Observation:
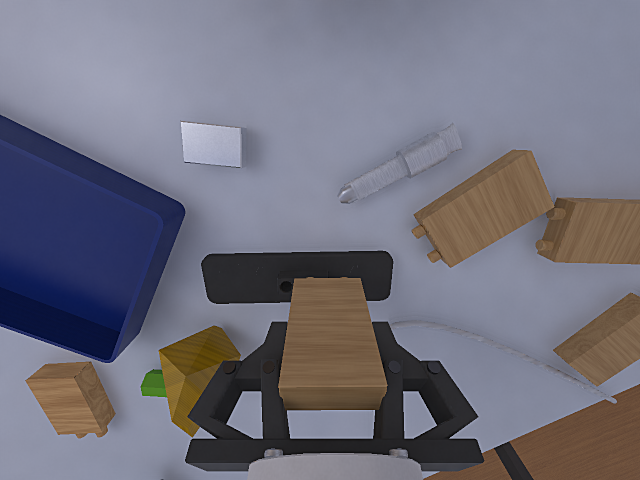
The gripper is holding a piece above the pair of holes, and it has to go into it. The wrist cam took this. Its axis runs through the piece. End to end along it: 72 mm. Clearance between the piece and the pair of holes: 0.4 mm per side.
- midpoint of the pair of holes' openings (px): [303, 286]
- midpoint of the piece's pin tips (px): [327, 280]
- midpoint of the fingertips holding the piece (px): [329, 329]
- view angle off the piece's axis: 35 deg
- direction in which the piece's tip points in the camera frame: [0.00, -0.44, 0.90]
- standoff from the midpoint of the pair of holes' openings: 0.5 mm
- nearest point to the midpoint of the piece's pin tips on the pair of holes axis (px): [303, 287]
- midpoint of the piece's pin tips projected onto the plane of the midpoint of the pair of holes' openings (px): [326, 280]
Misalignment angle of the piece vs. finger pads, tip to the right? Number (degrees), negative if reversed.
0
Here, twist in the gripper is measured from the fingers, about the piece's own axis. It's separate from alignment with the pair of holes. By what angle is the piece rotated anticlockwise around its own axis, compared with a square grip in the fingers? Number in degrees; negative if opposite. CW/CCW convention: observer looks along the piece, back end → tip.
0
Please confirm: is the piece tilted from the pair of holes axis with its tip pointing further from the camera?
no
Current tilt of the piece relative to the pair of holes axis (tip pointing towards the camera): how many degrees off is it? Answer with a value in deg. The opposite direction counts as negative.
5
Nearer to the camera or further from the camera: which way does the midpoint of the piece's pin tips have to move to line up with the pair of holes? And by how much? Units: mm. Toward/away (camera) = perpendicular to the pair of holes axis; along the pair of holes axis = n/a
further, 4.3 mm
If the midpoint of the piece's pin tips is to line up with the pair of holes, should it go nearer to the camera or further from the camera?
further
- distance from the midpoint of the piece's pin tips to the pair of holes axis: 15.1 mm
